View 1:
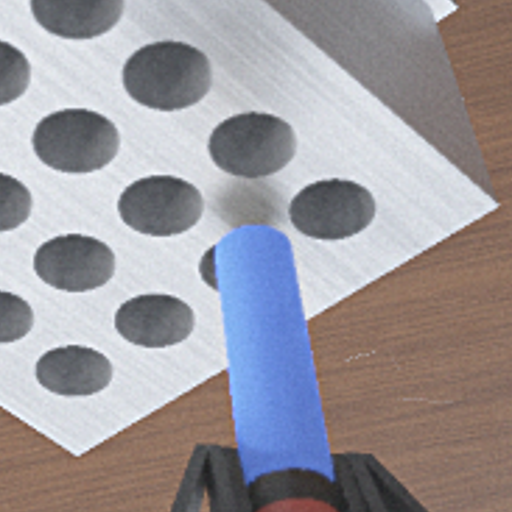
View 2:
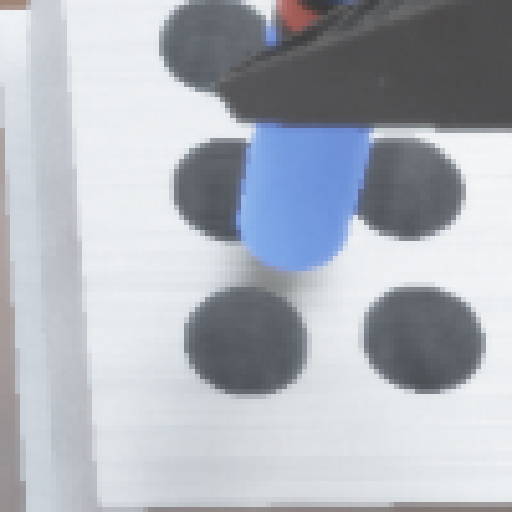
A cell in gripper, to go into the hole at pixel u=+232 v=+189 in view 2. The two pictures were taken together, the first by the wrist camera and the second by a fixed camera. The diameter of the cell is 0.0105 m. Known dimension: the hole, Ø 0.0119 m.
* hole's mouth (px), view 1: [240, 267]
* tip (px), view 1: [253, 249]
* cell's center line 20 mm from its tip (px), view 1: [273, 386]
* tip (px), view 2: [294, 224]
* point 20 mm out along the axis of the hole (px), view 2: [258, 71]
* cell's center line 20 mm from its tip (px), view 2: [316, 107]
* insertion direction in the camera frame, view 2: [-0.05, 0.45, 0.89]
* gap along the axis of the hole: 0.35 cm
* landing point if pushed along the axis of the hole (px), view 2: [289, 244]
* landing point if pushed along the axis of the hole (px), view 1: [250, 228]
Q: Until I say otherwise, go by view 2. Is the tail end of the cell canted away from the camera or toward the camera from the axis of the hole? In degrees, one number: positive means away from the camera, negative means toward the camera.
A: -0.8
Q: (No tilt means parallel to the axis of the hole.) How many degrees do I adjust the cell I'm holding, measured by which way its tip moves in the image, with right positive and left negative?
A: -1.8°
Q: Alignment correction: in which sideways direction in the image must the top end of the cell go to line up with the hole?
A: Right
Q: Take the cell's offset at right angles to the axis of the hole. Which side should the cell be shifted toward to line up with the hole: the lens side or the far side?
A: the far side
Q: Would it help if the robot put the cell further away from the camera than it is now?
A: Yes
